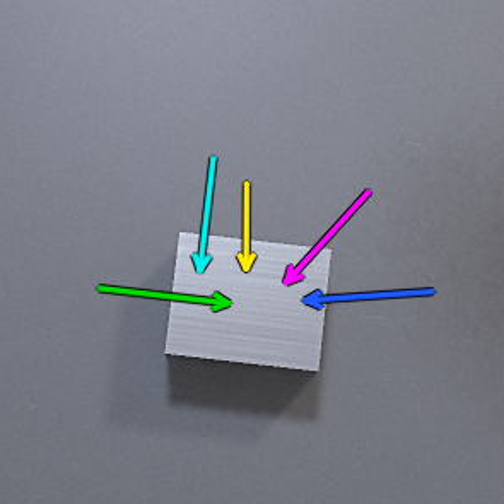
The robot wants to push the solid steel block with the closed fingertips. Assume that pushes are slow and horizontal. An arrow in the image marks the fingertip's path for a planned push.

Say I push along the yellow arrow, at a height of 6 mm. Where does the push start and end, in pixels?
From (246, 183) to (246, 269)

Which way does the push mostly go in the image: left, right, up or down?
down

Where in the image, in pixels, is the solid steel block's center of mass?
(247, 306)

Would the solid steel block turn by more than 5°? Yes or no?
No
